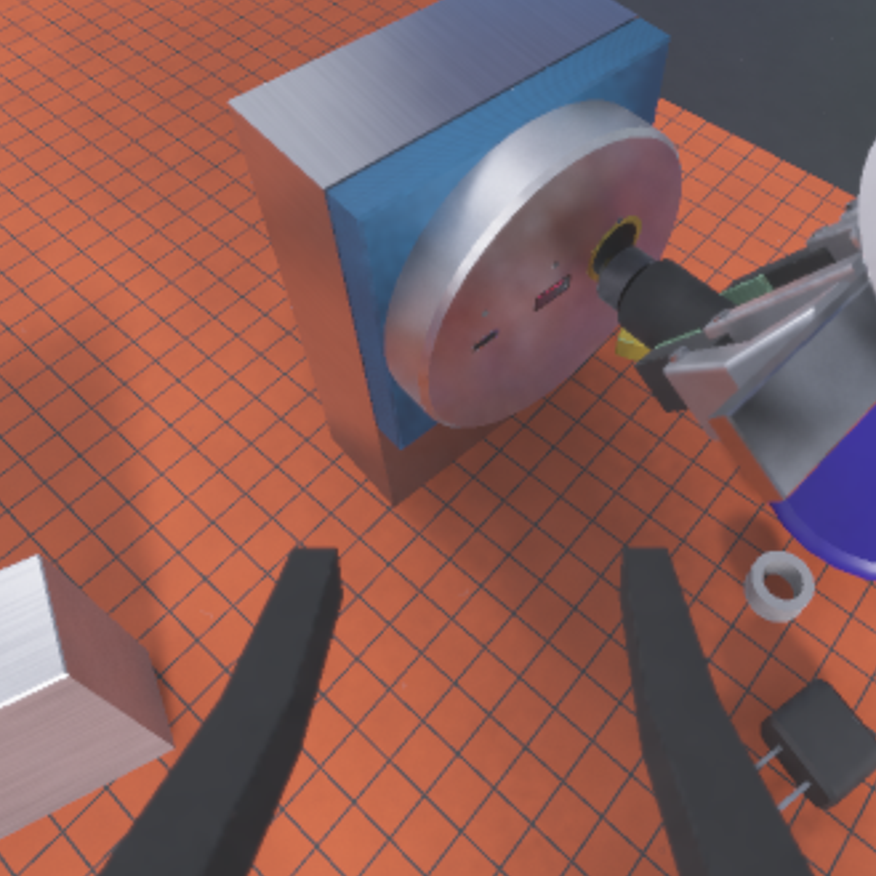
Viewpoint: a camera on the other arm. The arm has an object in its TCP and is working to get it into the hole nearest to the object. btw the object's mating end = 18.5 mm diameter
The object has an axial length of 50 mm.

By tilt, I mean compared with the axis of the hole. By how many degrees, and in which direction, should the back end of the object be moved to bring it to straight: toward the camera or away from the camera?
5.1°, away from the camera
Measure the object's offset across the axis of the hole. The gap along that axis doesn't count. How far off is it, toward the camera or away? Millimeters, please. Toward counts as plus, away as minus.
+5.9 mm
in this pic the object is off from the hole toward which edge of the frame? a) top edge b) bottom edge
b
